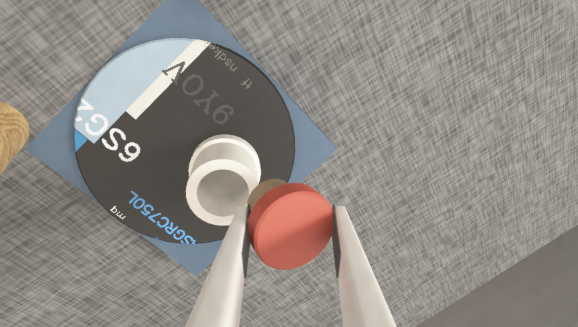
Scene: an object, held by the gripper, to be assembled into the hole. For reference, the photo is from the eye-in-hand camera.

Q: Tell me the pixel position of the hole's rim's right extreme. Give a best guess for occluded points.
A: [249, 192]
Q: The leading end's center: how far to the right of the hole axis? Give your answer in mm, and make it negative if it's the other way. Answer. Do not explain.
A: +21.3
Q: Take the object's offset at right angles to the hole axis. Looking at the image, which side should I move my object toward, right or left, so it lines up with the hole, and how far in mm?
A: Left, 21.3 mm
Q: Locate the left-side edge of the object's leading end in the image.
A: [246, 207]
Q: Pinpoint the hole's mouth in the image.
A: [223, 193]
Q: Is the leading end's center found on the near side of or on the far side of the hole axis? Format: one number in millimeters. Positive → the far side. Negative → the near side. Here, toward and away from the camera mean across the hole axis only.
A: -1.3
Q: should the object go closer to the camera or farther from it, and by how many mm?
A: farther from the camera, 1.3 mm
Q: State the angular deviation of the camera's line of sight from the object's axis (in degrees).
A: 33.8
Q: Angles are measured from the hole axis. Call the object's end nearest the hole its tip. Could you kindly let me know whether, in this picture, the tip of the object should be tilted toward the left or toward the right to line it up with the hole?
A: The tip should be tilted toward the right.
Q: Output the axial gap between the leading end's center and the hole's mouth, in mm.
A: 15.1
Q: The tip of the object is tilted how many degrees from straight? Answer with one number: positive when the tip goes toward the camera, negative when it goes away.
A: +1.8°
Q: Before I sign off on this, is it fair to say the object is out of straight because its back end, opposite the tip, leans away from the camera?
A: Yes
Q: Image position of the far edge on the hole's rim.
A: [224, 216]
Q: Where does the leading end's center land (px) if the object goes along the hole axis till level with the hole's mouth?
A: [268, 188]
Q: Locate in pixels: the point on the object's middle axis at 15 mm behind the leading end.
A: [284, 218]
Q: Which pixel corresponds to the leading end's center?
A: [271, 202]
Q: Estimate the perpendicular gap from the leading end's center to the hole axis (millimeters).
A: 21.4
